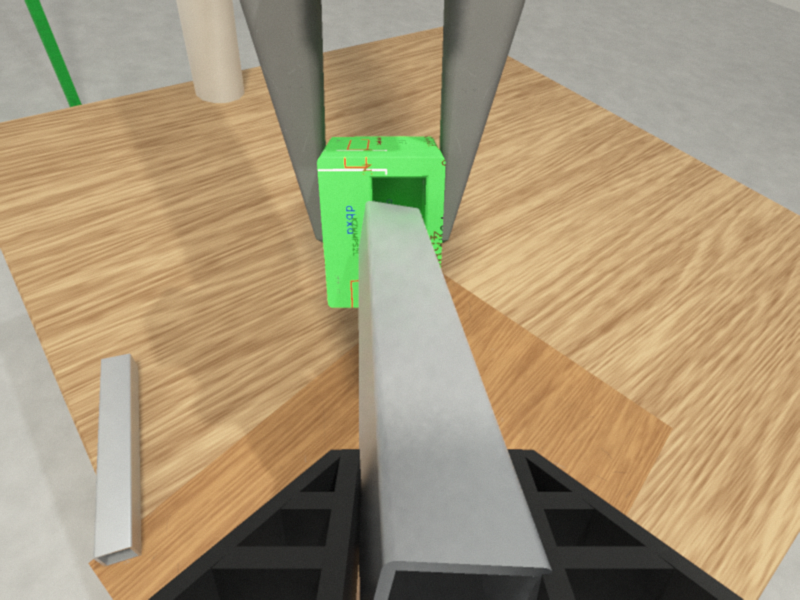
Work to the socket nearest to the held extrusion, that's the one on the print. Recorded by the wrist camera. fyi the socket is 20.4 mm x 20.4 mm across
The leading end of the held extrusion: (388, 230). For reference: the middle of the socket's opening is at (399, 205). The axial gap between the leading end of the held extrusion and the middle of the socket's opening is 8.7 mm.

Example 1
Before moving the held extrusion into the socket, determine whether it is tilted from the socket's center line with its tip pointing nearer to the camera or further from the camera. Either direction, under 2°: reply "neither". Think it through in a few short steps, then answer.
If it were straight, the held extrusion would be seen about 19° from end-on
It's seen about 20° from end-on
Its back end leans 20 - 19 = 1° further from the camera, so its tip points nearer to the camera
Answer: neither
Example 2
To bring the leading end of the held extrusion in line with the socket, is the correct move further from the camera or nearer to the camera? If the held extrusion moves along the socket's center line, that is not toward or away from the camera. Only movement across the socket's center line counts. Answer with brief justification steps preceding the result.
Tip at (388, 230), socket at (399, 205)
Gap along the axis ≈ 8.7 mm
Pushed straight in, it lands at (388, 223)
Its miss has a component of 17.6 px further from the camera
Scale that way ≈ 2.54 px/mm
Offset = 17.6 / 2.54 = 6.9 mm
Answer: Nearer
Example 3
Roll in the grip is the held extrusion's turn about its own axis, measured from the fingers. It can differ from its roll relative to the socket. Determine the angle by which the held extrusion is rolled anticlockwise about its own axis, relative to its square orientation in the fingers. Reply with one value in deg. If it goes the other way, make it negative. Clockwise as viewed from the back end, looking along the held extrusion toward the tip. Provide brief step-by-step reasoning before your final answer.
Across its tip, its midline runs from (361, 226) to (415, 234)
Square in the fingers, that would run from (361, 231) to (415, 230)
So it's rolled about 10° clockwise
Answer: -10
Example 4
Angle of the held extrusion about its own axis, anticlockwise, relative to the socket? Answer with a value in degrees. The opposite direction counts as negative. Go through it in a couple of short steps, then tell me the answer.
Across its tip, its midline runs from (361, 226) to (415, 234)
Matched to the socket, that would run from (361, 231) to (415, 230)
So it's rolled about 10° clockwise
Answer: -10
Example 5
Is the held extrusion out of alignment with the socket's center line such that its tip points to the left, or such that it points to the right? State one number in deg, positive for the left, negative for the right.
3
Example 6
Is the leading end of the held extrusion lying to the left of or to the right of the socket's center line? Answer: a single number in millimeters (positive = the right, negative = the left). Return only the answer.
-4.4
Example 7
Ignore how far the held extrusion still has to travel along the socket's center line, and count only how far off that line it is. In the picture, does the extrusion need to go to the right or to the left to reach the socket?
It needs to go to the right.
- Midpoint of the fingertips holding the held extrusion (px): (430, 479)
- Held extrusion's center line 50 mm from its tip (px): (398, 291)
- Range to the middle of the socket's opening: 18.9 cm
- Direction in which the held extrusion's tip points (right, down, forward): [-0.08, -0.46, 0.88]
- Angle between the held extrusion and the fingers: 4°
